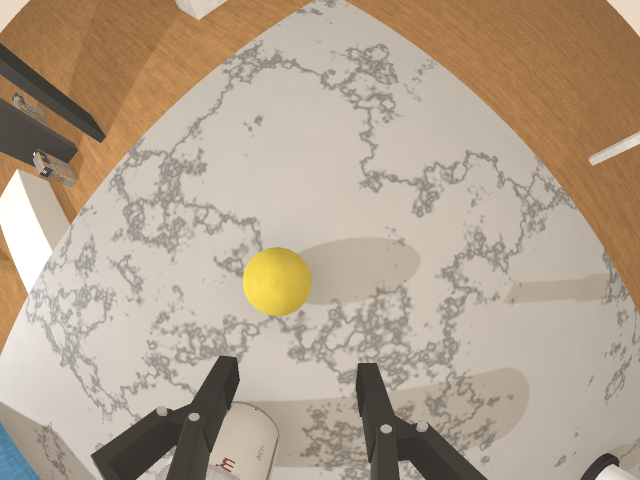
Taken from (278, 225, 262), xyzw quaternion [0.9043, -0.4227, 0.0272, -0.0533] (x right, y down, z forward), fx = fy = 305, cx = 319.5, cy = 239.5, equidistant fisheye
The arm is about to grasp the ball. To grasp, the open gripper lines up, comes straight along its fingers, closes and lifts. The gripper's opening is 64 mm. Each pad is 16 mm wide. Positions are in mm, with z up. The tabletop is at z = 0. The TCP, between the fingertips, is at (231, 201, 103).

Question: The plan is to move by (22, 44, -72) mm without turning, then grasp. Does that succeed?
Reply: Yes

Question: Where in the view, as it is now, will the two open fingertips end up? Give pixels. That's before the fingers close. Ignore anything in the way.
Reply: (237, 283) and (319, 287)
